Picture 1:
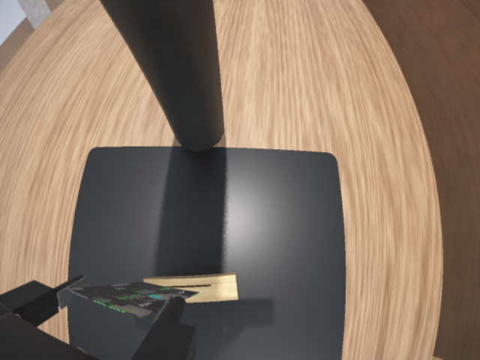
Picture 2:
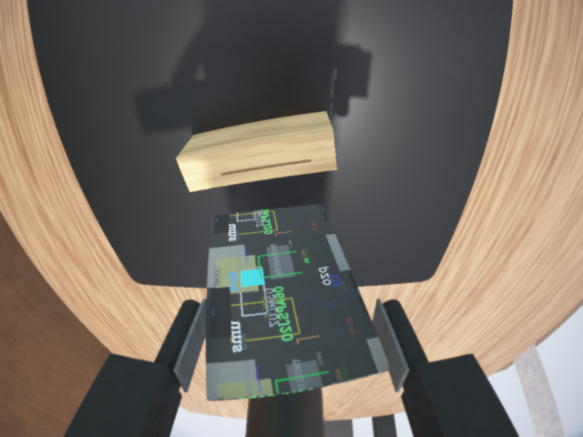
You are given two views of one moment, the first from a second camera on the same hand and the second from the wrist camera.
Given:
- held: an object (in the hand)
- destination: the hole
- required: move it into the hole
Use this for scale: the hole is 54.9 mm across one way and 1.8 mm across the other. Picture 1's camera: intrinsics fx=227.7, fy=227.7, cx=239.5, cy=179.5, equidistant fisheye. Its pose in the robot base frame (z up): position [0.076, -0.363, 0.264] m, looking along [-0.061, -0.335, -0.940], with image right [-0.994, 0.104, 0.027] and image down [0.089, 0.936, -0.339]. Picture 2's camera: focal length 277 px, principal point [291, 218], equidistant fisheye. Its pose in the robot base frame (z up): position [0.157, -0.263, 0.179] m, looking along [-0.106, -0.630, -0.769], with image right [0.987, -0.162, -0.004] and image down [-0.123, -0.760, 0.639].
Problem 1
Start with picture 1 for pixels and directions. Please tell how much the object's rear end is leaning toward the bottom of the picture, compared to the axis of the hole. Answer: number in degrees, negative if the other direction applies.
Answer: 1
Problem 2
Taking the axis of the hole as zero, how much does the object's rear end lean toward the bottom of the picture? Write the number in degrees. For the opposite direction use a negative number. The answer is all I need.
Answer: 1
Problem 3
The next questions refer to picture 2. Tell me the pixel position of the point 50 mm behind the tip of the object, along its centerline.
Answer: [282, 293]
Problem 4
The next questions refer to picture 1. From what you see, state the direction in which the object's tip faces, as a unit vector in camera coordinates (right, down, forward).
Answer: [0.15, 0.32, 0.94]
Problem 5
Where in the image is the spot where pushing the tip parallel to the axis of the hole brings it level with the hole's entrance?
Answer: [179, 283]
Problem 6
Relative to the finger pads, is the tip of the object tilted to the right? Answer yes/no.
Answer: Yes
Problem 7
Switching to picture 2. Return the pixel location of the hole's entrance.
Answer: [264, 167]
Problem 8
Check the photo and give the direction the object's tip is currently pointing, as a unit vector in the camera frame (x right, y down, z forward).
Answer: [-0.17, -0.61, 0.78]
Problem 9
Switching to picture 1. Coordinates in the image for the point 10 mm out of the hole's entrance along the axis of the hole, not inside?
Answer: [180, 287]
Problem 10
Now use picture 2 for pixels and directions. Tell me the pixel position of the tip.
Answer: [267, 209]
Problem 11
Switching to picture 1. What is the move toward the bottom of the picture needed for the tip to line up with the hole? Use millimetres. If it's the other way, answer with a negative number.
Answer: 3.0
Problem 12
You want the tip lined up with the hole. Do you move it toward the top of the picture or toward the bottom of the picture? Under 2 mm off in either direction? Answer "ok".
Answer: Down
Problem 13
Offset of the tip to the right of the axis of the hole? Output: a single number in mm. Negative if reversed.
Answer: -4.0
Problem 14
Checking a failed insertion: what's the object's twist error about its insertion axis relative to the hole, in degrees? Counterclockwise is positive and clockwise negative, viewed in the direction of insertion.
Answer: -9°
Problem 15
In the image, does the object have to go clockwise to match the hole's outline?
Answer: No.
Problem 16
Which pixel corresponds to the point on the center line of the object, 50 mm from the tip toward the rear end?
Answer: [135, 295]
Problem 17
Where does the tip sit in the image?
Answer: [169, 287]
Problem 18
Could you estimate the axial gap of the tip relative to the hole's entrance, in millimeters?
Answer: 37.1 mm
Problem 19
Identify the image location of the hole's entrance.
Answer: [183, 286]
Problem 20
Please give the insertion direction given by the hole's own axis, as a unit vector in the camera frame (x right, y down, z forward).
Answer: [-0.03, 0.34, 0.94]
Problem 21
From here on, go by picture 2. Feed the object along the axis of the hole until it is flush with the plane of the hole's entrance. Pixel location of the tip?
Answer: [271, 171]
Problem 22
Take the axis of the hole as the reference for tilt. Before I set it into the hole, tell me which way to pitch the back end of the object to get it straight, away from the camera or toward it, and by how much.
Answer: Away from the camera by 3°
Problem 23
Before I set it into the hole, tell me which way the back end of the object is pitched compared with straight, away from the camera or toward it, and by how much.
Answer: Toward the camera by 3°
